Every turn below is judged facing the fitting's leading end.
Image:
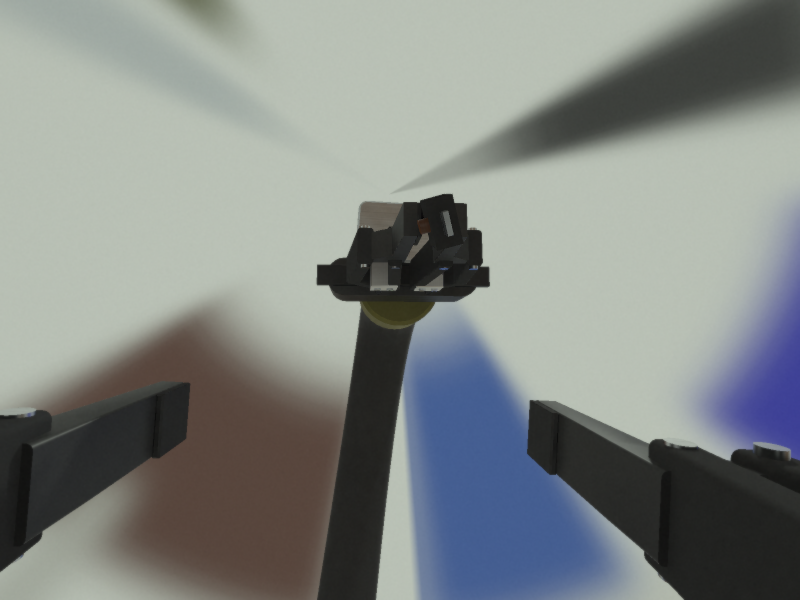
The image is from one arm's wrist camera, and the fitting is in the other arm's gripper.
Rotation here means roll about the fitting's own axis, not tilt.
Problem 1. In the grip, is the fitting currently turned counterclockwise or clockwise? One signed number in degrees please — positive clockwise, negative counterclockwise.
-16.4

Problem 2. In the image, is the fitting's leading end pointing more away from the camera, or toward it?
toward

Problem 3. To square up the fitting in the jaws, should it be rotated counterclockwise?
no
